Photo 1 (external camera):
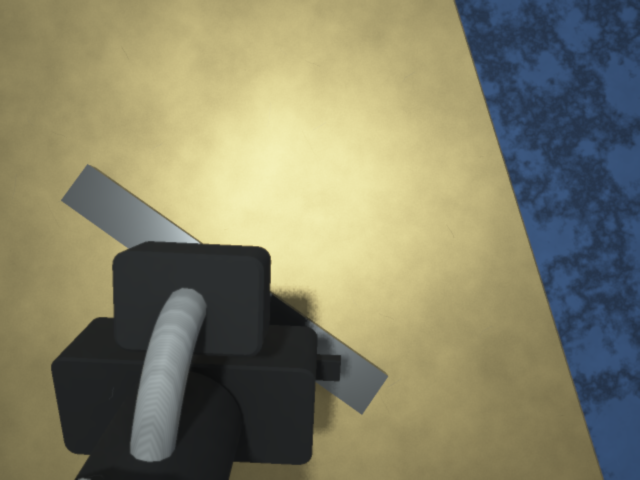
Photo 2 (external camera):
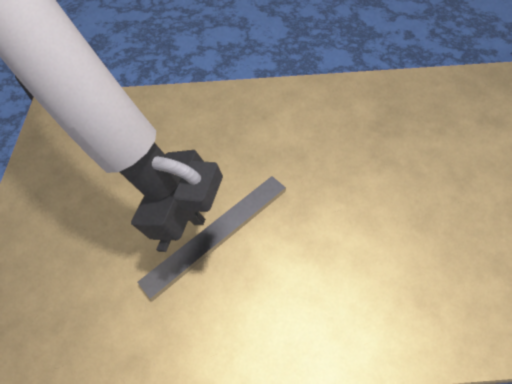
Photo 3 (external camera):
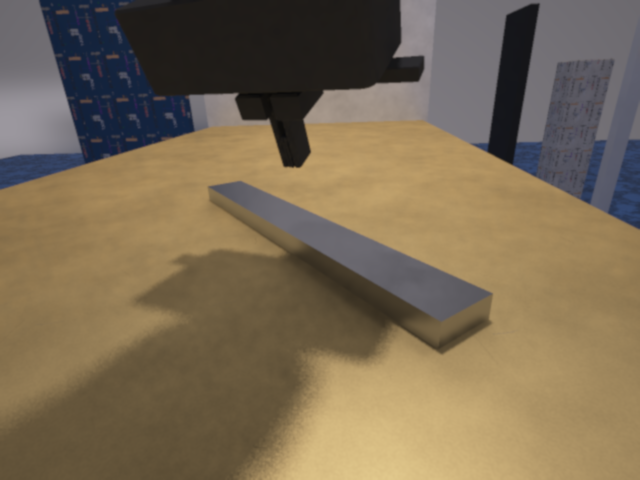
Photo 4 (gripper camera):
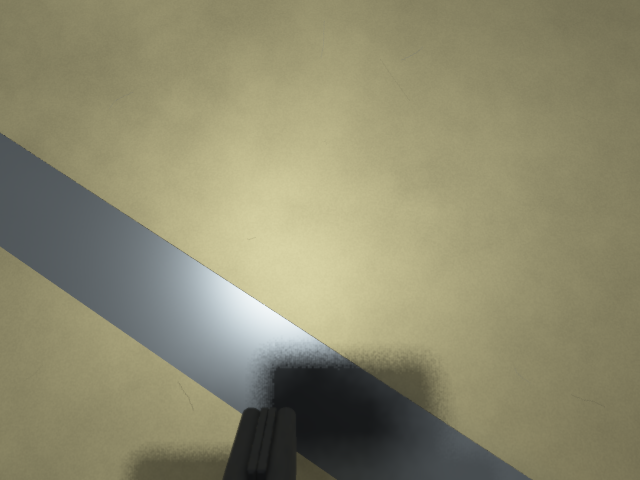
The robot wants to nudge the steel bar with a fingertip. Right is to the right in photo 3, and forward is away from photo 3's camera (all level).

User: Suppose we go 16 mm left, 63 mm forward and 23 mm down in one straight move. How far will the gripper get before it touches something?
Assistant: All the way
